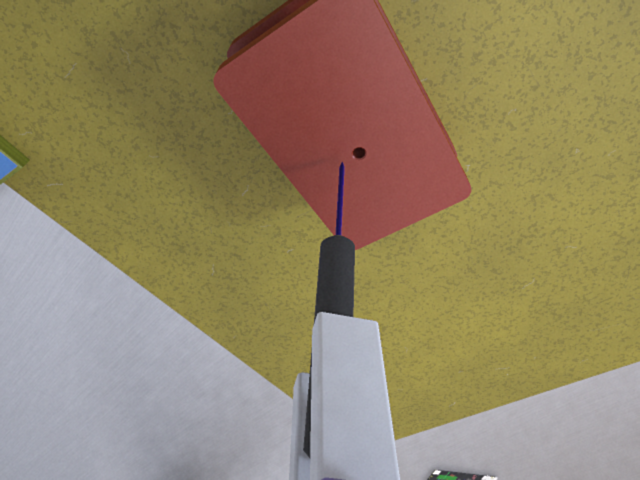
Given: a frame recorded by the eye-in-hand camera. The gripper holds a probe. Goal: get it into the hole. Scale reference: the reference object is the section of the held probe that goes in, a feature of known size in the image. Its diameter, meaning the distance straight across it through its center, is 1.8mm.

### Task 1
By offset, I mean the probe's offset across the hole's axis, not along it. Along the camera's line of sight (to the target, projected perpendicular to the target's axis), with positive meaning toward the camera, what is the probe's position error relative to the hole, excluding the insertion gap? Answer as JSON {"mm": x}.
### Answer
{"mm": -1.1}
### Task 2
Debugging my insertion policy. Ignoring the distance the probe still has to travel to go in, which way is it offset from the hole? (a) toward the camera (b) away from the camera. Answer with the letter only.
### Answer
b
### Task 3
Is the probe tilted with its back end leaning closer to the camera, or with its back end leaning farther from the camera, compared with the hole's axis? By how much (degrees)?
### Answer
farther, 11°
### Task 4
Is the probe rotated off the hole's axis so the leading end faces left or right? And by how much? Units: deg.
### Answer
right, 4°
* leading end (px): (342, 161)
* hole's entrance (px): (359, 153)
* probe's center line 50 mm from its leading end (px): (335, 284)
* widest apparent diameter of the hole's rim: 13 px
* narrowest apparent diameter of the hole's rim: 11 px
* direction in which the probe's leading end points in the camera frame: [0.06, -0.77, 0.63]
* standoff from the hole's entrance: 2.6 mm
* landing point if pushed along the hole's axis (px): (342, 157)
